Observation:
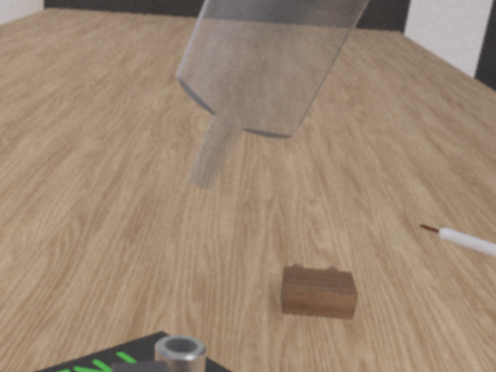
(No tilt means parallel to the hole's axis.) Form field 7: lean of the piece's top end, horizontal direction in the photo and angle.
Right, 19.2°
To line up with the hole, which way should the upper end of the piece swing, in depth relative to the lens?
Away from the lens
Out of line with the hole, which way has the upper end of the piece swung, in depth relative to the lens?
Toward the lens
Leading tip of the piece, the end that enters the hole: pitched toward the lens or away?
Away
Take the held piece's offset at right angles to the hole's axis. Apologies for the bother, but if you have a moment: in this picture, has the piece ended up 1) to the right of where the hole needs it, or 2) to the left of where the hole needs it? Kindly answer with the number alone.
1
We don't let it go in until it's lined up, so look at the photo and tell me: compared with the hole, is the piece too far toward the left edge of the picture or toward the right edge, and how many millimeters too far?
Toward the right edge, 1.4 mm
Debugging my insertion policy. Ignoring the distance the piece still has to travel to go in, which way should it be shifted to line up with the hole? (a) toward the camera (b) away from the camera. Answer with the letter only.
a
